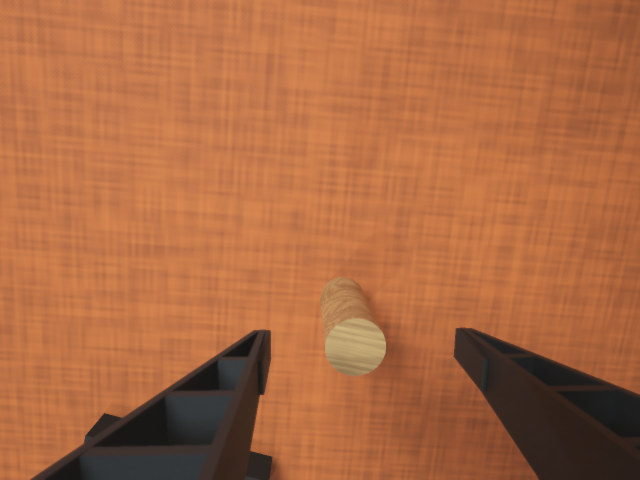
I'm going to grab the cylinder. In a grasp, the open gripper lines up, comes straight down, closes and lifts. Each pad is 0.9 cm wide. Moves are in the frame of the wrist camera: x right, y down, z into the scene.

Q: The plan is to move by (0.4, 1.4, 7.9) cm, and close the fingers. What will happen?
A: It's held firmly, and lifts cleanly.

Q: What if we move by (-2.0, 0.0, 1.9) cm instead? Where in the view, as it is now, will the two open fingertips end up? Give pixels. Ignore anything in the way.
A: (218, 329) and (377, 328)

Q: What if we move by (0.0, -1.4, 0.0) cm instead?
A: (271, 297) and (454, 296)
